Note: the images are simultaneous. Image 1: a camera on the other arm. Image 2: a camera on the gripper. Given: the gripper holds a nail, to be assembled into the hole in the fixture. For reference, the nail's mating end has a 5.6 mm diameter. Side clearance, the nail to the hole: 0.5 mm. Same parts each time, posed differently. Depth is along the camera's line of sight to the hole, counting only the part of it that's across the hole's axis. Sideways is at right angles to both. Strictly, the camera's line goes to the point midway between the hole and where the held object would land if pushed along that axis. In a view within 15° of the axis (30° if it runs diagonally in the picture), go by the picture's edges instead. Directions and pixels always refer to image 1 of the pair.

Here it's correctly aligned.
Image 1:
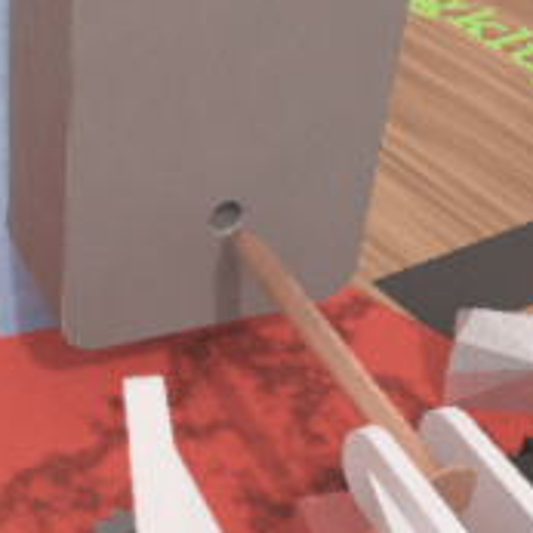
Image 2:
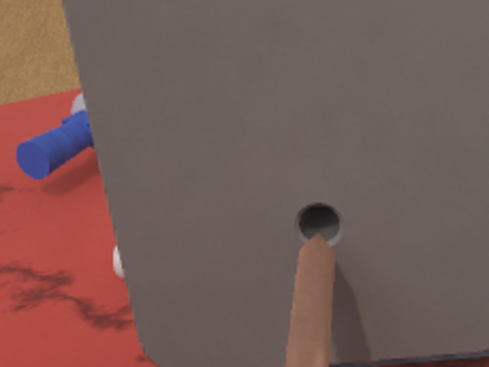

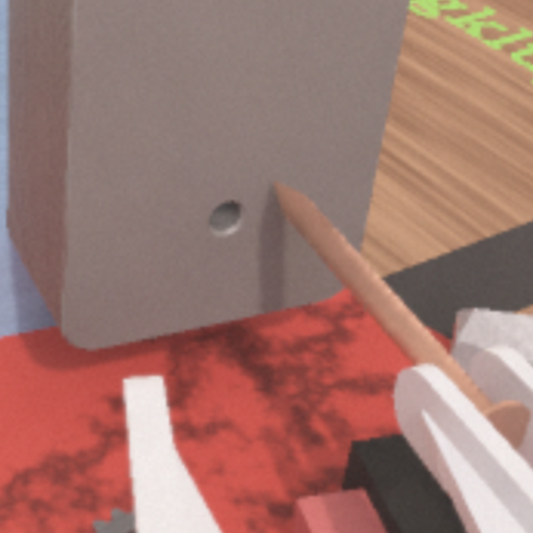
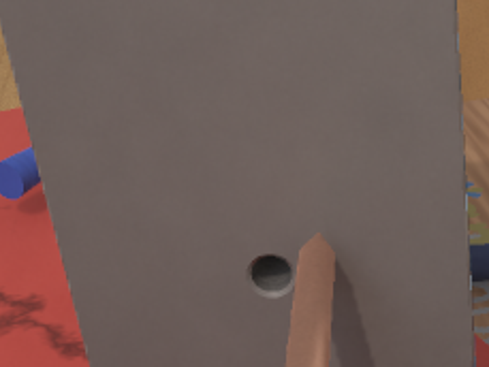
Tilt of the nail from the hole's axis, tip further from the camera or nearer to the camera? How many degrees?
Further, 1°
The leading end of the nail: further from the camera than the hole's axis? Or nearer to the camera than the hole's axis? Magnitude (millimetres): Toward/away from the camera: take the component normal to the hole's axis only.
Nearer, 1 mm
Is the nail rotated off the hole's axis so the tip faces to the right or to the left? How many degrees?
Left, 1°
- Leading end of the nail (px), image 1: (275, 183)
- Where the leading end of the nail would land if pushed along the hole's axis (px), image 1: (271, 179)
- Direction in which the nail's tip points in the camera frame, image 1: [-0.38, -0.56, 0.74]
